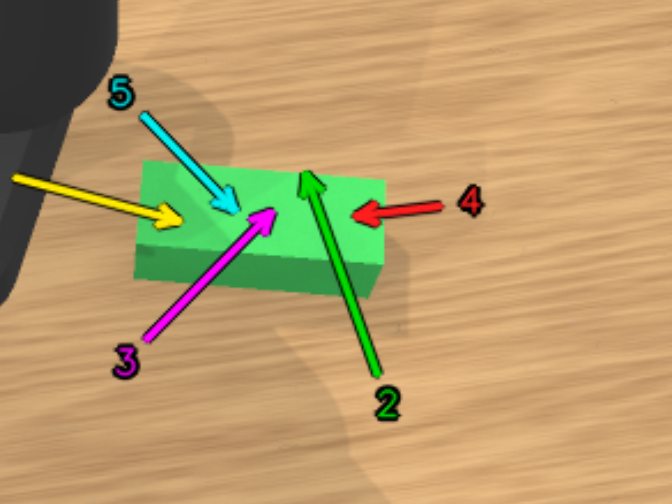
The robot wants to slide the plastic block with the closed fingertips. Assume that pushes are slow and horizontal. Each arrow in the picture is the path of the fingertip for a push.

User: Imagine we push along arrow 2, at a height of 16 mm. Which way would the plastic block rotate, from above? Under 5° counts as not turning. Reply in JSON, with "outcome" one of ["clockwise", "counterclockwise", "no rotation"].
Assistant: {"outcome": "counterclockwise"}
